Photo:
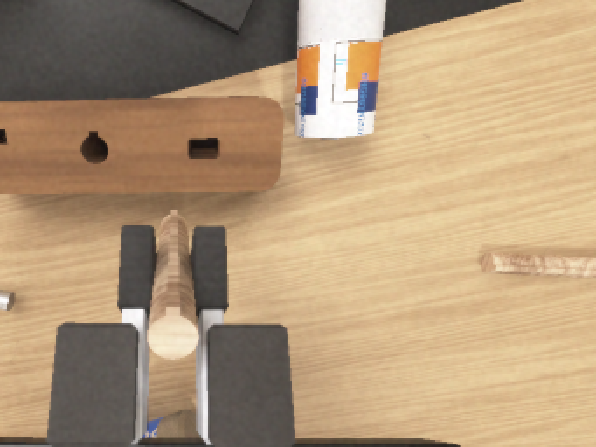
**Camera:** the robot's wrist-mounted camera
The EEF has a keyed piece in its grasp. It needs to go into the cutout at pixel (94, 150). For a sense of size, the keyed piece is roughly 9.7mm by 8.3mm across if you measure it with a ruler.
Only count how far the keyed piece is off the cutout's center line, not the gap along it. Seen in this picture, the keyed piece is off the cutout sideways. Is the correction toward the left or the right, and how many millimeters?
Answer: Toward the left, 27.0 mm

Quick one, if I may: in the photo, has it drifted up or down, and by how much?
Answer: Down, 20.8 mm

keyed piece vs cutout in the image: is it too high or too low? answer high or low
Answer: low

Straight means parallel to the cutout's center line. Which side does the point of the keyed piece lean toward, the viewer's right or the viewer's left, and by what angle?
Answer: The viewer's left, 3°
